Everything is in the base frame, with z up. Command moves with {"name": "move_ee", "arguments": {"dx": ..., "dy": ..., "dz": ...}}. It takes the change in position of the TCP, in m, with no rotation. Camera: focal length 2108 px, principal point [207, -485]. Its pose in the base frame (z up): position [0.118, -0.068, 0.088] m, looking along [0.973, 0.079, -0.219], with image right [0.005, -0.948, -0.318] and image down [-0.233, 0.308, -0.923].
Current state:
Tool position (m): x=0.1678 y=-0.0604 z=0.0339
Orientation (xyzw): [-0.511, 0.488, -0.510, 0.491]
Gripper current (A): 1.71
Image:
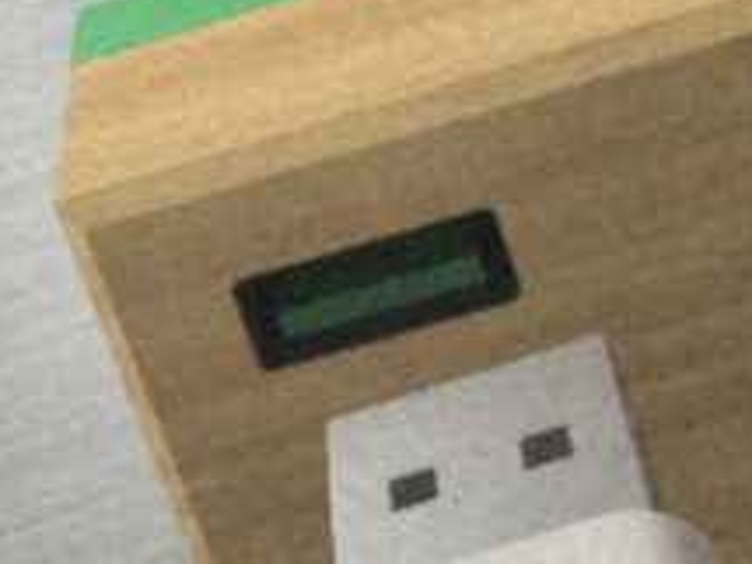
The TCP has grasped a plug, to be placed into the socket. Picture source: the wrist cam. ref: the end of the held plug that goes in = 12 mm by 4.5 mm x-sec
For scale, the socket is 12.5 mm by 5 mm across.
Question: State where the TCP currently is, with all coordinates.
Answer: x=0.1678 y=-0.0604 z=0.0339
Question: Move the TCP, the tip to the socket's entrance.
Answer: {"name": "move_ee", "arguments": {"dx": 0.0101, "dy": 0.0036, "dz": 0.0003}}
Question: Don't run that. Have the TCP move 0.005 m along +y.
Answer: {"name": "move_ee", "arguments": {"dx": 0.0000, "dy": 0.0050, "dz": 0.0000}}
